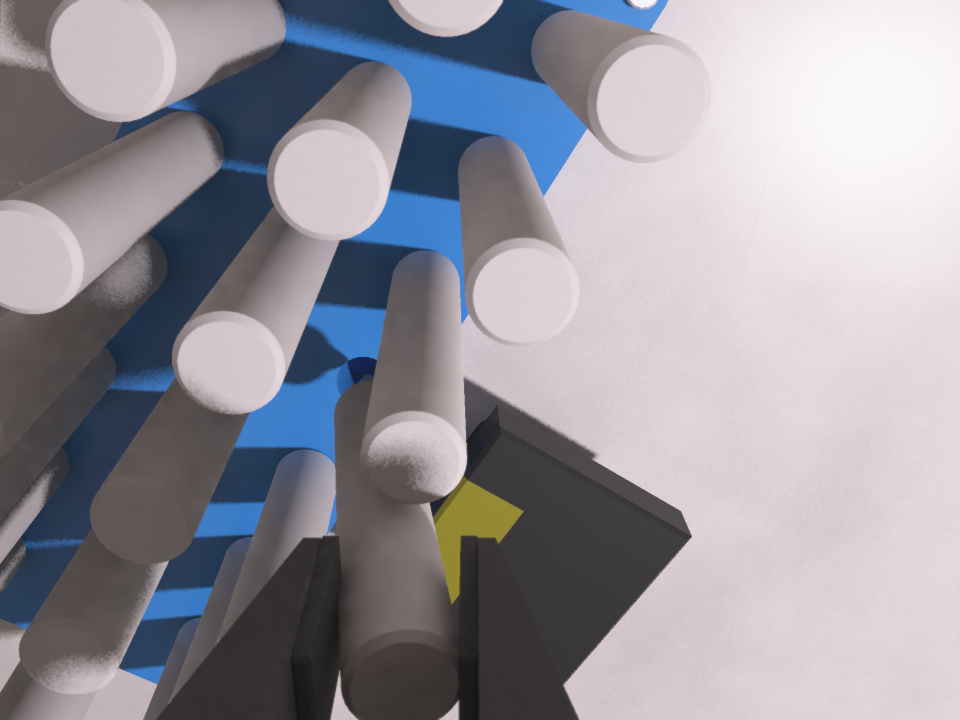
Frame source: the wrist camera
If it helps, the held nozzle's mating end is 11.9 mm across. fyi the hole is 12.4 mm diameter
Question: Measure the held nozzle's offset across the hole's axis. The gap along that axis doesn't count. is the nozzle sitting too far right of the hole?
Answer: yes
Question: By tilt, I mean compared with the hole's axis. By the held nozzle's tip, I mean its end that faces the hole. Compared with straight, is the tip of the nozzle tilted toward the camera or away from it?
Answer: The tip is tilted 4° away from the camera.
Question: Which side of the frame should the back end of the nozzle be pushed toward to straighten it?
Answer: Left
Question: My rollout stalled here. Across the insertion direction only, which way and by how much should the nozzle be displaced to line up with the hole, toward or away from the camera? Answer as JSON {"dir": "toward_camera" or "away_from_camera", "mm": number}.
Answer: {"dir": "away_from_camera", "mm": 5.2}
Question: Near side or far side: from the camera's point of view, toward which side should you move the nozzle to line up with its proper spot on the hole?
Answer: Far side
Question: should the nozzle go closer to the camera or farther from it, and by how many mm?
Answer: farther from the camera, 5.2 mm
